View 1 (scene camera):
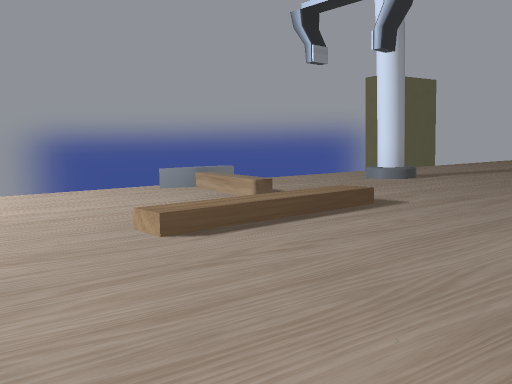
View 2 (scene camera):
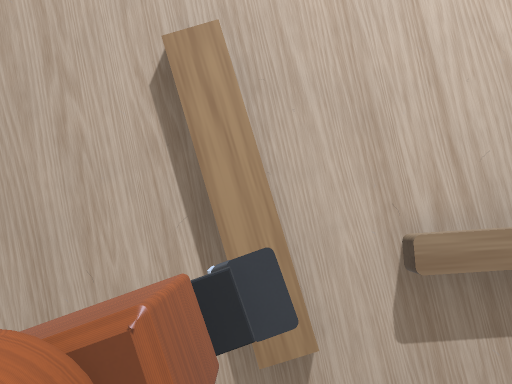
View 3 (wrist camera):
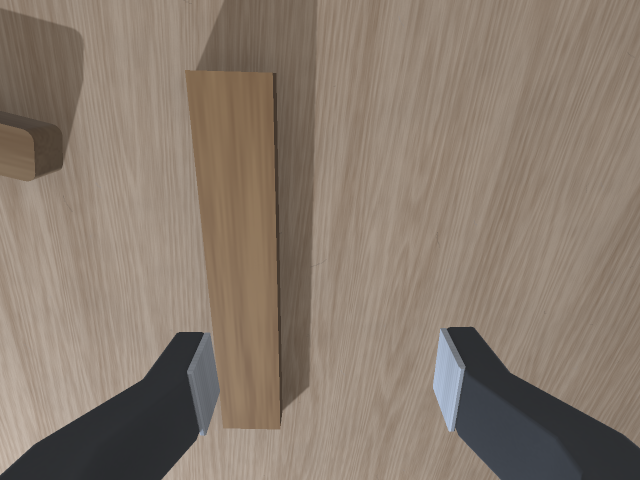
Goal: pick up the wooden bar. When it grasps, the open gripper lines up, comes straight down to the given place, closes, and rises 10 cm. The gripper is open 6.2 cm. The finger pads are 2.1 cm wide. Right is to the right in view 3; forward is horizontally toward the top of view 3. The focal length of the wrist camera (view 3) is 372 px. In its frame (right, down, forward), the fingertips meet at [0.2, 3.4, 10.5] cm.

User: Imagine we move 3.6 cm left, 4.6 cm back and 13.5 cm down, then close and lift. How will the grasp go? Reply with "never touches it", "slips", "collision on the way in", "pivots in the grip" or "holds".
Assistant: collision on the way in

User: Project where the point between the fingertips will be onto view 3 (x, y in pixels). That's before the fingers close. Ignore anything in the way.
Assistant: [267, 273]

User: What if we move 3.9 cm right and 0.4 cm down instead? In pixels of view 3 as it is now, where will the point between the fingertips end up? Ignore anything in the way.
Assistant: [460, 350]

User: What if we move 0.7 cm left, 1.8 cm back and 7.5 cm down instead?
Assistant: [307, 281]

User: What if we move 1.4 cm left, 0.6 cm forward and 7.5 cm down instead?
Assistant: [292, 237]

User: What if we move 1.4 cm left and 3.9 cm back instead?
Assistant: [282, 456]

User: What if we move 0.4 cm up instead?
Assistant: [325, 369]

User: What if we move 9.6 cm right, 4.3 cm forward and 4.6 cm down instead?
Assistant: [599, 170]

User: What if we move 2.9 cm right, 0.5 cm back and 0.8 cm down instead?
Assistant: [418, 354]
